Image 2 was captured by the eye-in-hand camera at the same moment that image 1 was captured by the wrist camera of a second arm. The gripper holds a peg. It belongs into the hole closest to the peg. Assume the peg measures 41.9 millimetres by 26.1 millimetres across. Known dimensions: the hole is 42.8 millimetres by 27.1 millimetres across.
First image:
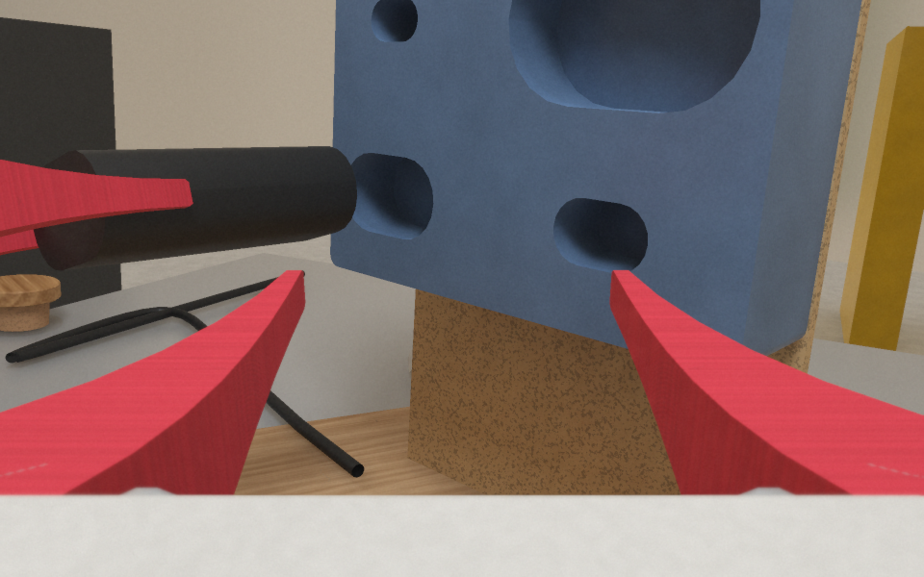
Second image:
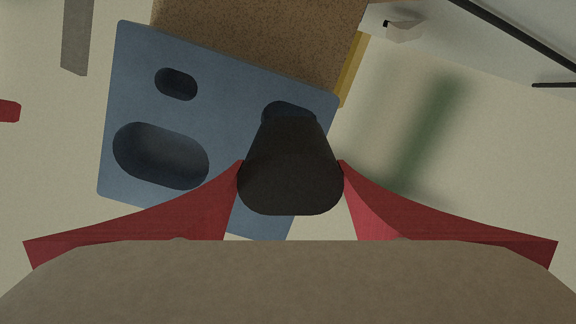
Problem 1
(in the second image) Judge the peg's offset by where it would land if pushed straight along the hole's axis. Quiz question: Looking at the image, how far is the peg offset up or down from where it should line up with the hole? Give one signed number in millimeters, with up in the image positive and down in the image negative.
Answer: -2.0 mm
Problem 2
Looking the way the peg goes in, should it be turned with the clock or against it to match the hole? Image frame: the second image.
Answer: With it
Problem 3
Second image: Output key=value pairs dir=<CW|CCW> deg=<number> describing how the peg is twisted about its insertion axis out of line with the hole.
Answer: dir=CCW deg=19
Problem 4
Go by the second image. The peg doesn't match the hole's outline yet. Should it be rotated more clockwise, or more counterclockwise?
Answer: It should be rotated more clockwise.
